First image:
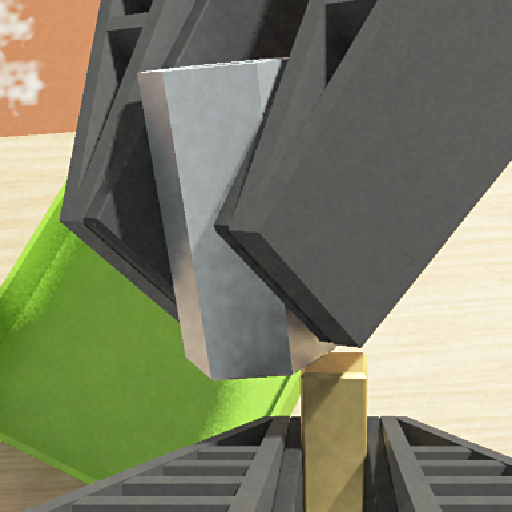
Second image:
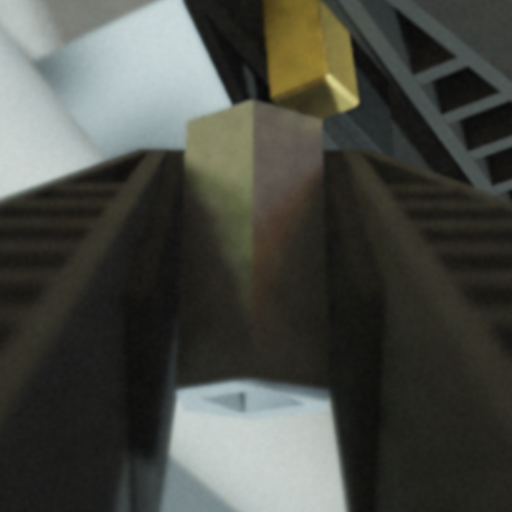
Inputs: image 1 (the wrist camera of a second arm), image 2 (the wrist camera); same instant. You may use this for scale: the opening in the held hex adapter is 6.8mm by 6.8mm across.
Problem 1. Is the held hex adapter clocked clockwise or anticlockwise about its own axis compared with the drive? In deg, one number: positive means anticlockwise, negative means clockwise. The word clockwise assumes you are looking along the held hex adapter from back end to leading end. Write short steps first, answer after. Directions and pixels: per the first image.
Across its leading end, its midline runs from (190, 359) to (332, 350)
Matched to the drive, that would run from (190, 360) to (332, 349)
So it's rolled about 2° clockwise
Final answer: -2

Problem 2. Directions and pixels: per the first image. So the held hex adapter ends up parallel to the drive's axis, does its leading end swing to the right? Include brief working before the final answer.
Leading end at (261, 354)
20 mm back along its center line: (232, 136)
If it were straight, that would be at (252, 136)
The difference has a component of 19.9 px to the left
At about 11.66 px/mm, that's 19.9 / 11.66 = 1.7 mm
Its back end leans asin(1.7 / 20) = 5° that way, so its leading end points to the right
Final answer: no
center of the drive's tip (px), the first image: (334, 362)
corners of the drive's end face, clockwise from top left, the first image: (306, 352), (362, 352), (363, 372), (304, 372)
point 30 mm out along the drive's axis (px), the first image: (333, 16)
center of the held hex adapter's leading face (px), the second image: (254, 136)
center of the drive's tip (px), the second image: (315, 104)
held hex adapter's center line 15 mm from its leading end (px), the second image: (254, 282)
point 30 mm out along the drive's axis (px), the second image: (353, 420)
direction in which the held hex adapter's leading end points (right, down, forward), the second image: [0.00, -0.90, 0.44]
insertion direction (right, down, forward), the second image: [-0.07, -0.88, 0.48]
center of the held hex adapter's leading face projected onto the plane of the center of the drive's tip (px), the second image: (254, 129)
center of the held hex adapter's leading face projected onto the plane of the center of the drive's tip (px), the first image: (261, 362)
